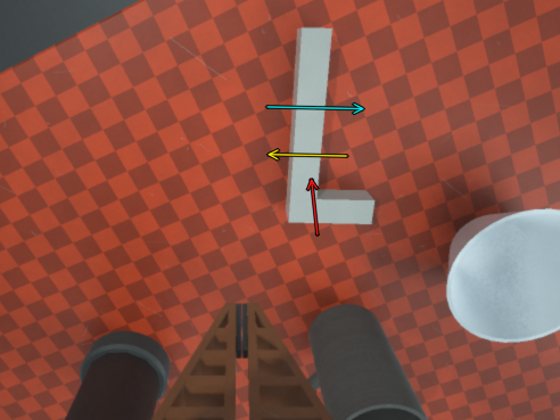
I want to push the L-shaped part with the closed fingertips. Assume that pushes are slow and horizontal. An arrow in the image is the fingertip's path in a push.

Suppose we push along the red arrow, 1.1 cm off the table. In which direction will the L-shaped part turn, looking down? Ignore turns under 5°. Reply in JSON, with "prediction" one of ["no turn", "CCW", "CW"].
{"prediction": "no turn"}
